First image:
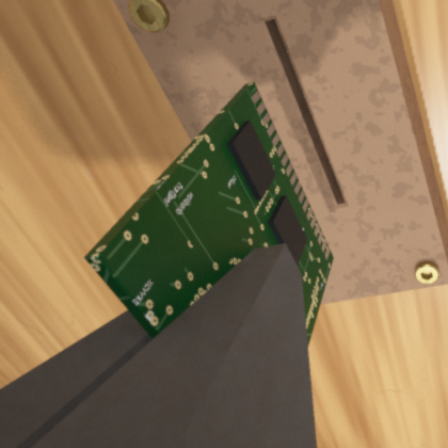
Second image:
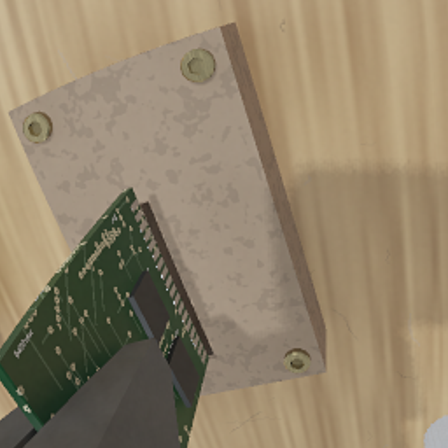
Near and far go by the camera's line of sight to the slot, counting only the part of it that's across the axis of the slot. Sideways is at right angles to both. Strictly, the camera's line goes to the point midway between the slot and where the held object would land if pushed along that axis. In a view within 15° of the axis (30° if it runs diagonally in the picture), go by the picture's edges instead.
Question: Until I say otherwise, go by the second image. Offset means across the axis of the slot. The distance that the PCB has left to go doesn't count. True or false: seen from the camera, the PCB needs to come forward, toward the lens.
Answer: False
